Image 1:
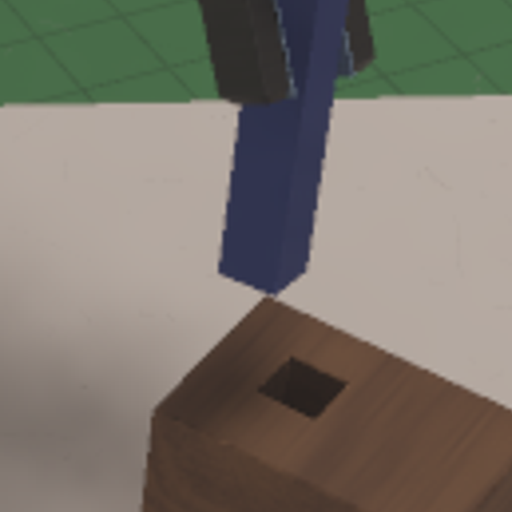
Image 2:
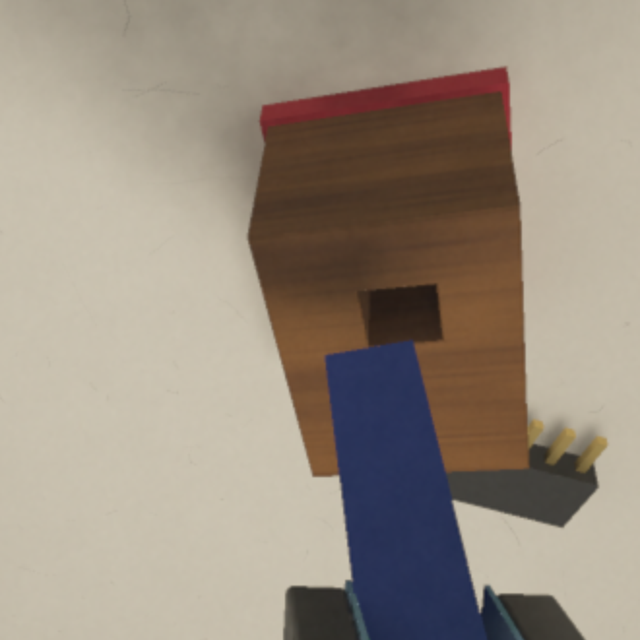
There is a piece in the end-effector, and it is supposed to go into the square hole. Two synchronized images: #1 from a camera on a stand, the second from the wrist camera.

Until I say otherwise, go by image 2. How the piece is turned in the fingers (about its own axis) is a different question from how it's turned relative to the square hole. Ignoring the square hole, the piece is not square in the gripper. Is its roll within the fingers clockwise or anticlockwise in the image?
Anticlockwise
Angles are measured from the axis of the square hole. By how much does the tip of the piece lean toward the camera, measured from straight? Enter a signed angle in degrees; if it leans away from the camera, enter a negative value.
-4.8°
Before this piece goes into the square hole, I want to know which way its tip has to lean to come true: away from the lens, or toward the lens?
Toward the lens
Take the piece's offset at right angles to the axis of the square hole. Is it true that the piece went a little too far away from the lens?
No
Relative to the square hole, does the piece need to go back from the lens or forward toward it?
Back from the lens, 10.0 mm.
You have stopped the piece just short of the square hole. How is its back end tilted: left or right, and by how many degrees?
Right, 7.6°
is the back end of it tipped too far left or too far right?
right
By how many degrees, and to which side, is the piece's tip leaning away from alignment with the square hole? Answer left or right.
7.6 degrees, left
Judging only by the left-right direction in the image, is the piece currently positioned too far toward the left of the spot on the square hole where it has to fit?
Yes
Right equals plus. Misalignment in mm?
-4.1 mm
